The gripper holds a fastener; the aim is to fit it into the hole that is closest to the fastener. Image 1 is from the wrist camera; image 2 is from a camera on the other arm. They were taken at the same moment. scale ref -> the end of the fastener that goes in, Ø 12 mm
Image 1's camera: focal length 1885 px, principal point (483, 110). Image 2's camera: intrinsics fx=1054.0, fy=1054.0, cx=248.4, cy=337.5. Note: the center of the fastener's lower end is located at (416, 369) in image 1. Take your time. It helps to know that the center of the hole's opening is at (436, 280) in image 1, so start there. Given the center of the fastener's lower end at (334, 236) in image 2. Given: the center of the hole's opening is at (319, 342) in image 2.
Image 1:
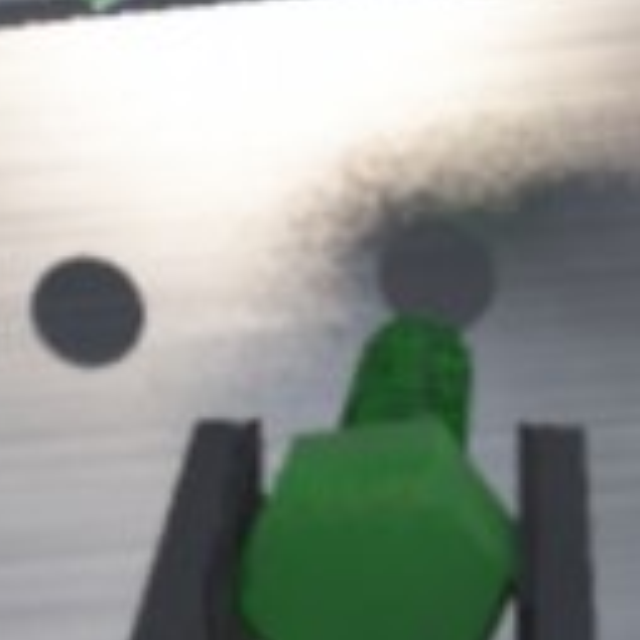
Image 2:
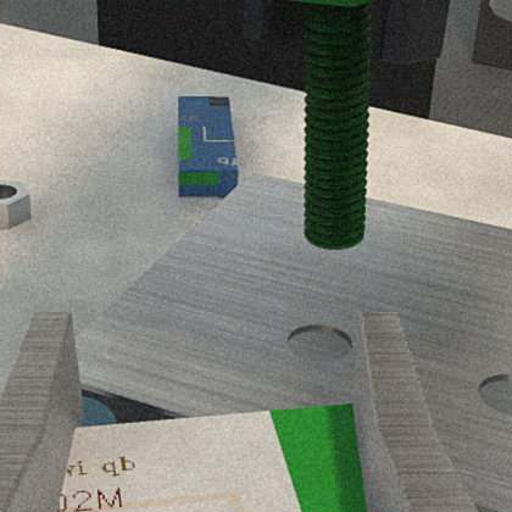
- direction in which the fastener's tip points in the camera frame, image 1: [0.02, -0.14, 0.99]
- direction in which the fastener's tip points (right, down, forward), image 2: [0.03, 0.82, 0.57]
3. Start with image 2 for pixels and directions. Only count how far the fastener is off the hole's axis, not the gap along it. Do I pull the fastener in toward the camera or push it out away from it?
Pull it in toward the camera, 3 mm.
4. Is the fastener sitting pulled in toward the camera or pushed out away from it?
Pushed out away from the camera, 3 mm.
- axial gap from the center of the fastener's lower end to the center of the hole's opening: 23 mm
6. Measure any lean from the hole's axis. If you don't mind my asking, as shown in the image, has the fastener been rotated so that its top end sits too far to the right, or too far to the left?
Its top end sits 3° too far to the left.
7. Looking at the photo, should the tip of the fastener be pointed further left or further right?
It should be pointed further left.
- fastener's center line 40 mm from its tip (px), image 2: (338, 32)
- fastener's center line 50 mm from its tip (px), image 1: (379, 558)
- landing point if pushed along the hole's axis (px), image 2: (325, 336)
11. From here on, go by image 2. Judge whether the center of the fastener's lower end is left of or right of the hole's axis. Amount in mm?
right, 1 mm
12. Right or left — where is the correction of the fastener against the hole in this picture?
Left
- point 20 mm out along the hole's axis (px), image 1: (419, 332)
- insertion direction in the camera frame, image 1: [0.06, -0.18, 0.98]
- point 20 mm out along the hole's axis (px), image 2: (326, 257)
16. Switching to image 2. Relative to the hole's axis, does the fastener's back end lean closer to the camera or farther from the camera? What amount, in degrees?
closer, 1 degree
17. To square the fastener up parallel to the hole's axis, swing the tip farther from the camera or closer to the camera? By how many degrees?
closer, 1 degree
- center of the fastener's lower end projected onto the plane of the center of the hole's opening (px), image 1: (436, 303)
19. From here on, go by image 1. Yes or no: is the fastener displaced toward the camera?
No
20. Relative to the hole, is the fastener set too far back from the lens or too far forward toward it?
Too far back from the lens, 3 mm.
